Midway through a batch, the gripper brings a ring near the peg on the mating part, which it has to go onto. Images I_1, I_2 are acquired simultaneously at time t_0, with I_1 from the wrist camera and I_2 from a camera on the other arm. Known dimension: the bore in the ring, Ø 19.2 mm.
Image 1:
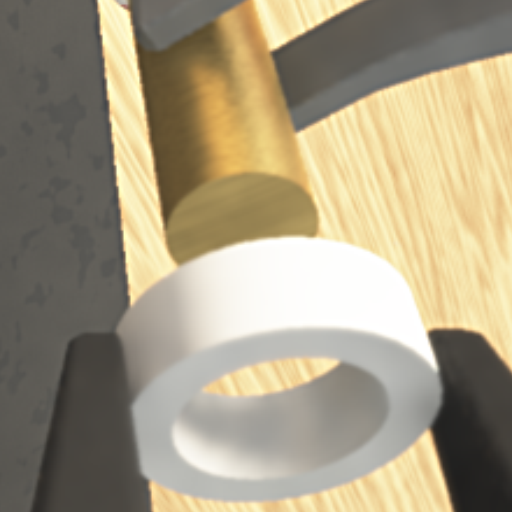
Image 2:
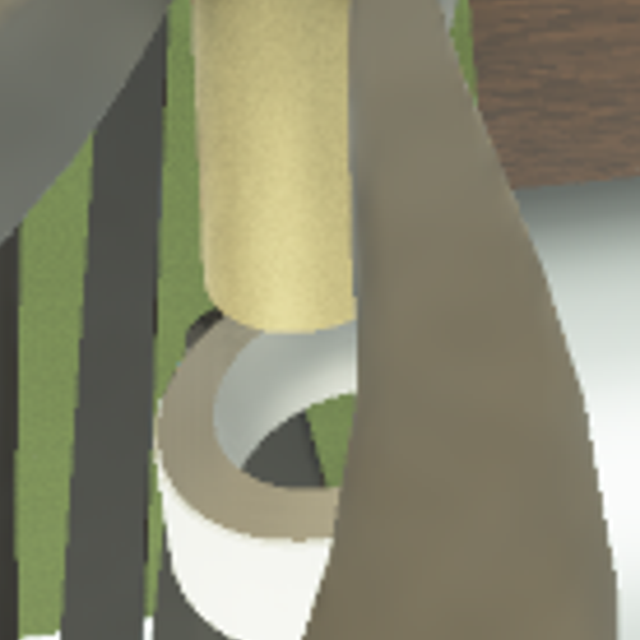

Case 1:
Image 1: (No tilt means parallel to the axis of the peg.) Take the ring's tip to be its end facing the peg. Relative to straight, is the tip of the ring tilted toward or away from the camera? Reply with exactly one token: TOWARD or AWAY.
TOWARD

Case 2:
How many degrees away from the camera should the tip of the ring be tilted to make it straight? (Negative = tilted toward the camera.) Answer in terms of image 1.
5°

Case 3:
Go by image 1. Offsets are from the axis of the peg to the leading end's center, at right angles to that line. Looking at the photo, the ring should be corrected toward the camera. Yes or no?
Yes

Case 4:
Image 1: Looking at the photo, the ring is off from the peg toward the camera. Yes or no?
No

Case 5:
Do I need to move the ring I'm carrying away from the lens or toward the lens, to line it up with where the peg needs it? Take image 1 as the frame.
I need to move it toward the lens.
